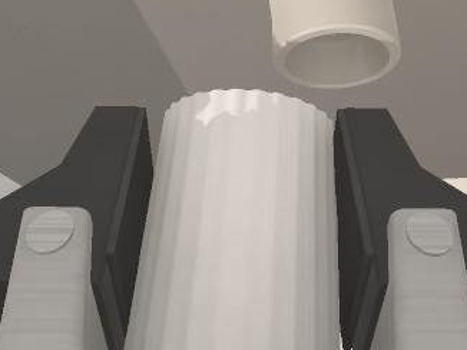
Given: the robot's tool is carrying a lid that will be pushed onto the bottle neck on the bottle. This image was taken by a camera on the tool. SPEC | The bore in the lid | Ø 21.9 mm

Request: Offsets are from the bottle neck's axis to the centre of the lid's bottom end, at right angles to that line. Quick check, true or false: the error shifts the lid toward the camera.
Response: True

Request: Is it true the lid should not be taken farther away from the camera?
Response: No

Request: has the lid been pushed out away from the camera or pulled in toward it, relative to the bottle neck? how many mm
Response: pulled in toward the camera, 2 mm

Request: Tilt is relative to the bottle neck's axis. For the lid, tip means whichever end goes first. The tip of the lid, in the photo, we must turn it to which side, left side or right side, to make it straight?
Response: left

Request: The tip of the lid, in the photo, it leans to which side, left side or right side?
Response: right

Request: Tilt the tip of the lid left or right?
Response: Left

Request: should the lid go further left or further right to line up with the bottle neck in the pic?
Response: further right
